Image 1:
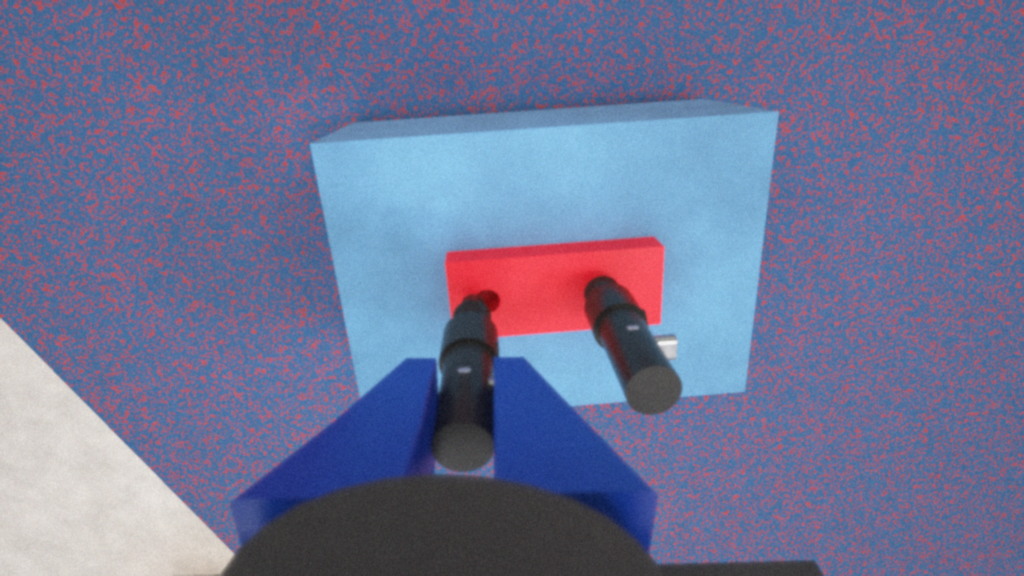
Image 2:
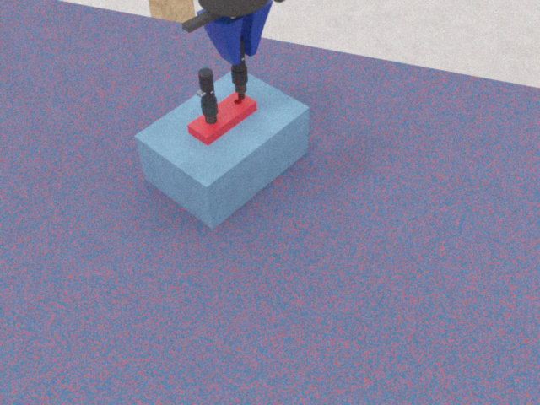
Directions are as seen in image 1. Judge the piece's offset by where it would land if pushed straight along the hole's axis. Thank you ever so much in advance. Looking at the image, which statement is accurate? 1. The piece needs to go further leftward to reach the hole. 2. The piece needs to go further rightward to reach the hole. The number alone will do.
2
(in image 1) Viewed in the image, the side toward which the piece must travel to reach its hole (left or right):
Right
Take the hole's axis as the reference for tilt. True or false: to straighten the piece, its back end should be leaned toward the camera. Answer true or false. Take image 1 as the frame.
true
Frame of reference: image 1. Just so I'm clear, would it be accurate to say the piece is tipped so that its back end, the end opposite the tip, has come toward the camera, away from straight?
No
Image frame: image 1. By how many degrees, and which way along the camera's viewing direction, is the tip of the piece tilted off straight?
3° toward the camera
